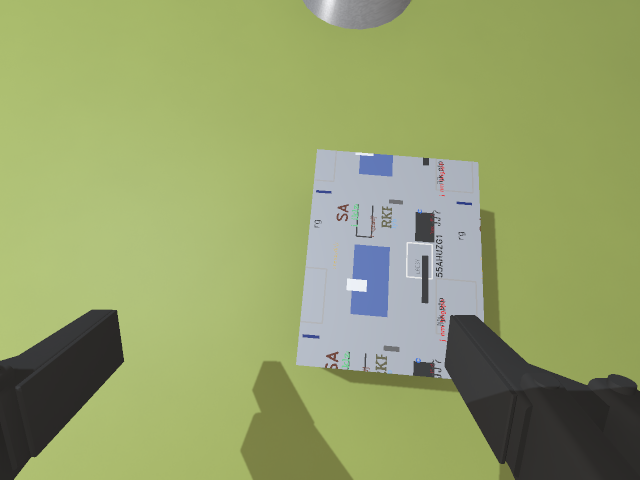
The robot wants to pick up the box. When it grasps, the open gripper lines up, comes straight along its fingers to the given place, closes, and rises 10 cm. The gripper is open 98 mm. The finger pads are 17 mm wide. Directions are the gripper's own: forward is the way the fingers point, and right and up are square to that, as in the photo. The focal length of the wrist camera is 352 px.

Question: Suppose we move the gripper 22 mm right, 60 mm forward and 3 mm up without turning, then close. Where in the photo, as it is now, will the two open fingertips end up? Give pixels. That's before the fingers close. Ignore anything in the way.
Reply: (238, 265) and (449, 268)

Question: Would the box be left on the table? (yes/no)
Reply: yes

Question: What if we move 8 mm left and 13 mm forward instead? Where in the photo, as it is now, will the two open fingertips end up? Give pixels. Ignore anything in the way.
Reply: (119, 315) and (410, 320)

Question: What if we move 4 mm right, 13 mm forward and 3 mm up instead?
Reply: (151, 308) and (445, 313)
